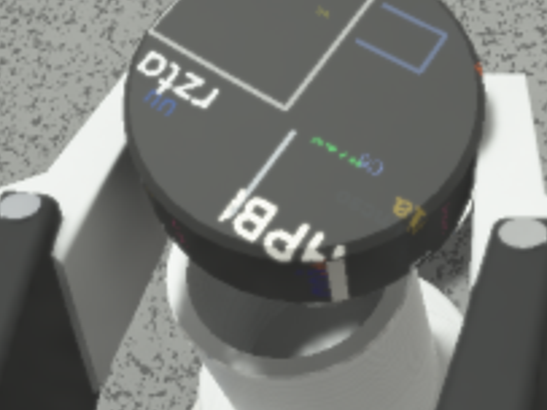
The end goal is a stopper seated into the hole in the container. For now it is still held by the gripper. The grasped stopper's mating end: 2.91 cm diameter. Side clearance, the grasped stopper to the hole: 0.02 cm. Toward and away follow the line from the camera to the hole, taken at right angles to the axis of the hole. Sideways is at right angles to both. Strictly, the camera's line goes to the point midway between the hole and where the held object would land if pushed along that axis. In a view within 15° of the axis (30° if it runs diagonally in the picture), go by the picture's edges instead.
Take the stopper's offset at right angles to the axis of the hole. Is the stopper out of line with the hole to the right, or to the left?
right

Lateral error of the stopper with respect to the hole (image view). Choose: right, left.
Right

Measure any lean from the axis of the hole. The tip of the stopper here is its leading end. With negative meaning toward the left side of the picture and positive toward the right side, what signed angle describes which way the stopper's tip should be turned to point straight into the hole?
+4°

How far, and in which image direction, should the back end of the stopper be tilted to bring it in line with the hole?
4° to the left

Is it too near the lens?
No

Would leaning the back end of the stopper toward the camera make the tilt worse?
Yes

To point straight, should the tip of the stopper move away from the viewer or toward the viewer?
toward
